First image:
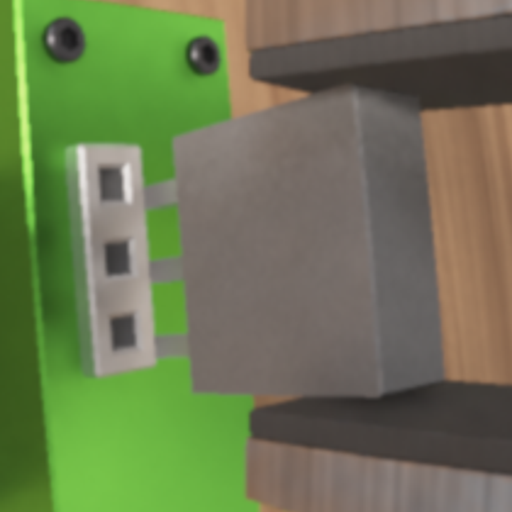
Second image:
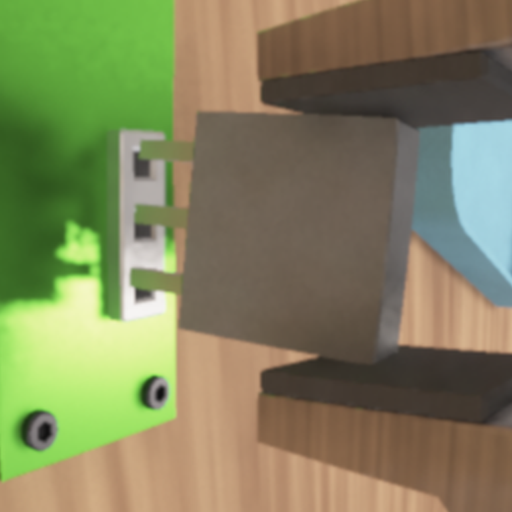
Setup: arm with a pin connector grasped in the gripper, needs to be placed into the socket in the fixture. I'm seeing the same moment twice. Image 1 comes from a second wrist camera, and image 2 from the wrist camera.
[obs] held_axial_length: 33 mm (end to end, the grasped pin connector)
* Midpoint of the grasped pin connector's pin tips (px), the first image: (157, 272)
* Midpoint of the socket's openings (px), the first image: (120, 258)
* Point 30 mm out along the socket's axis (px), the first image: (353, 246)
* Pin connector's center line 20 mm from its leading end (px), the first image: (289, 253)
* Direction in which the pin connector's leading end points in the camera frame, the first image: [-0.61, 0.11, 0.78]
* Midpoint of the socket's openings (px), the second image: (145, 225)
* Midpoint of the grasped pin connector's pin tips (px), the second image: (139, 213)
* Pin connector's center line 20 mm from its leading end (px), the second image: (285, 229)
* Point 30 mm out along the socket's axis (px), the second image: (355, 235)
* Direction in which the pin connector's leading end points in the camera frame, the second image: [-0.85, -0.11, 0.51]
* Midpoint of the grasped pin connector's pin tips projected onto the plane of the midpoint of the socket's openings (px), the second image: (127, 212)
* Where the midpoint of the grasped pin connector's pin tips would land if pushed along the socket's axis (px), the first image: (144, 272)
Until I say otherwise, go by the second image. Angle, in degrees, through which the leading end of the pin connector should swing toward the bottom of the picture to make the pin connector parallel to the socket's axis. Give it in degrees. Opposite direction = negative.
+4
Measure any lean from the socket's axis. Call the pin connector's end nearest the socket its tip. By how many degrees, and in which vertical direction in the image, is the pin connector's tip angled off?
4° up
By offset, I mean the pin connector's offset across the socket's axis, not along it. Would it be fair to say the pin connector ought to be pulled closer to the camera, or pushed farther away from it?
pushed
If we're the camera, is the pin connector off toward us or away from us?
toward us
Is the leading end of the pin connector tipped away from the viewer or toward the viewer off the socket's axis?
Toward
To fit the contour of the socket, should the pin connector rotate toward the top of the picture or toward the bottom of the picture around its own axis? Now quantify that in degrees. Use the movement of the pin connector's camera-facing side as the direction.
3° down
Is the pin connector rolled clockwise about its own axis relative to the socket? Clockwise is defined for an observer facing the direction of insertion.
Yes
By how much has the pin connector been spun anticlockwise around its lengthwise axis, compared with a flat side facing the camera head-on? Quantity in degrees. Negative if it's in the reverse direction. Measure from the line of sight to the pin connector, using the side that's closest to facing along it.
+3
